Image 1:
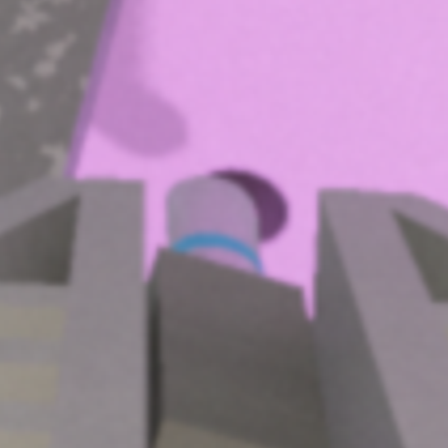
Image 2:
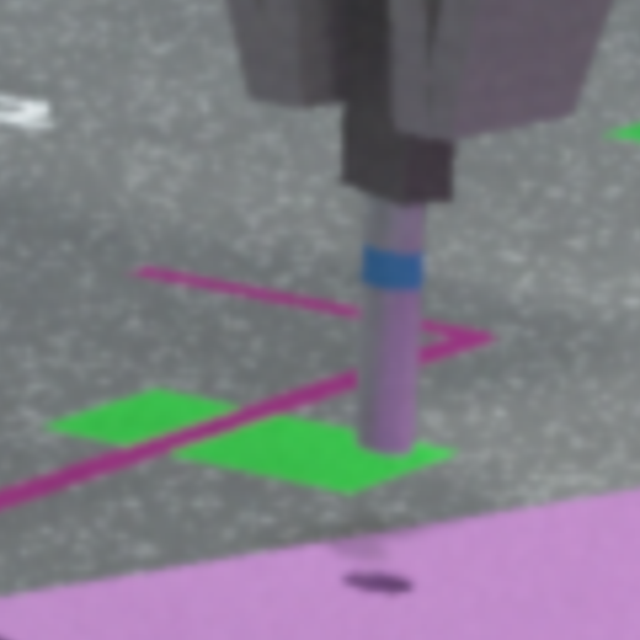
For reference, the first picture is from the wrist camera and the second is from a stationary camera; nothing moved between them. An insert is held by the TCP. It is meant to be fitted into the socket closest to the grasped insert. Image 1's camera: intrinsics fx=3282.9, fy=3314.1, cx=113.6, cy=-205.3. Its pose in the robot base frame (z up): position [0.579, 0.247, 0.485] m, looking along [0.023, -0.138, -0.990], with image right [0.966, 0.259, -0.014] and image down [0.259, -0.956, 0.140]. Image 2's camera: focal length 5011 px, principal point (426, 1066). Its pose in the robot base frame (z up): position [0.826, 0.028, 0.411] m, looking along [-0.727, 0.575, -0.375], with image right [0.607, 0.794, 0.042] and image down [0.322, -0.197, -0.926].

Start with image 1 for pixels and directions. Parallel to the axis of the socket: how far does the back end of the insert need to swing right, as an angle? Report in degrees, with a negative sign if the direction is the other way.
-1

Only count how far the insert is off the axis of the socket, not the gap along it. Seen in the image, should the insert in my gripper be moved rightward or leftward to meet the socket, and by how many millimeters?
Rightward, 1.5 mm

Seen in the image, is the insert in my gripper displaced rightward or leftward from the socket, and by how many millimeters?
Leftward, 1.5 mm

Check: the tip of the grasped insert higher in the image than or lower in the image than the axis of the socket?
higher

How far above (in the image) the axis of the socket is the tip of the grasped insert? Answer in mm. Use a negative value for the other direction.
2.1

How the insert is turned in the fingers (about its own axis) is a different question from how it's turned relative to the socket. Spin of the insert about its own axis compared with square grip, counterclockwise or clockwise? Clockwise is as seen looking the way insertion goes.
clockwise
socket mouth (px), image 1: (238, 208)
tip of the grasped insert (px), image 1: (210, 207)
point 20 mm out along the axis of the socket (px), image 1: (249, 328)
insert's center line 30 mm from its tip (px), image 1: (229, 414)
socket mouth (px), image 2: (378, 580)
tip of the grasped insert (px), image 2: (384, 446)
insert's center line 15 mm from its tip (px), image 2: (395, 201)
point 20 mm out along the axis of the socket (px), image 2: (391, 254)
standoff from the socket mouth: 7.6 mm
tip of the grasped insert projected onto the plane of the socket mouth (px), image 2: (379, 568)
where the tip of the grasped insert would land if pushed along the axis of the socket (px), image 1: (207, 167)
